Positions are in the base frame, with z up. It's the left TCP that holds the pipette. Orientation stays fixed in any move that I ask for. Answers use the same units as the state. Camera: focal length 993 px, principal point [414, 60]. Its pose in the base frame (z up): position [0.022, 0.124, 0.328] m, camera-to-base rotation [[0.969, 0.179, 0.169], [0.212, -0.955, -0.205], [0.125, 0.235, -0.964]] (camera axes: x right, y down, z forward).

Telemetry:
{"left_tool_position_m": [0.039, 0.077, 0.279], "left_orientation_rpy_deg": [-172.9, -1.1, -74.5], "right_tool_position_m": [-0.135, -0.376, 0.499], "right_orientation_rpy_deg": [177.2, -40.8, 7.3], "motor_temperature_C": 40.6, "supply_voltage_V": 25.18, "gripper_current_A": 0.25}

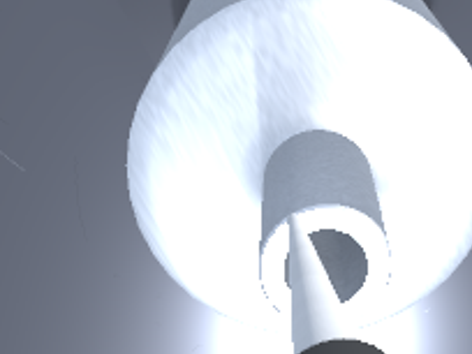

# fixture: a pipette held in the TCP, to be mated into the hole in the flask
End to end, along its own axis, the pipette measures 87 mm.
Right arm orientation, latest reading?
[177.2, -40.8, 7.3]
